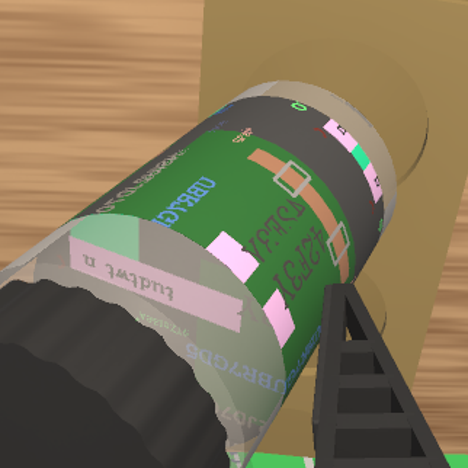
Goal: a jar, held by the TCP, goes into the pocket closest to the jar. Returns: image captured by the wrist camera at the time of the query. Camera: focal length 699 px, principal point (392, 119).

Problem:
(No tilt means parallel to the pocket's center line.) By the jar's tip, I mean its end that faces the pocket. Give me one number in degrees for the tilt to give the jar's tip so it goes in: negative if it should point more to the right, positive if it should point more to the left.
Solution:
+19°

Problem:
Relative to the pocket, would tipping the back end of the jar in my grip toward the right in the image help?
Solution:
Yes

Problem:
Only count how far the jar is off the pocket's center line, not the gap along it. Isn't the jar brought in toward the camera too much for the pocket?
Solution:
No

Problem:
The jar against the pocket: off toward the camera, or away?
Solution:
away

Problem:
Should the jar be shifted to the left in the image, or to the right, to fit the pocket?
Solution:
It should be shifted to the right.
